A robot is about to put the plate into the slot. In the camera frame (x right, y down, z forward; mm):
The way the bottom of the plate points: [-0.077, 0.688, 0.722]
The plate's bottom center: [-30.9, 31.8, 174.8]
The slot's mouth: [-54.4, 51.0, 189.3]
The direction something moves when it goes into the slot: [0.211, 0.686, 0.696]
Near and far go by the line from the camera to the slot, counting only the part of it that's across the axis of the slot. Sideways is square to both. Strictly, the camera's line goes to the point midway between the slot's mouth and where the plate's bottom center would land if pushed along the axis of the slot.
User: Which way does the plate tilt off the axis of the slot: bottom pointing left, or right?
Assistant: left

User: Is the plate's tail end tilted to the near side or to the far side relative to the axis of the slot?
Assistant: near side

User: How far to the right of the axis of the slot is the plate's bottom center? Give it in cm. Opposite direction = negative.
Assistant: 2.4
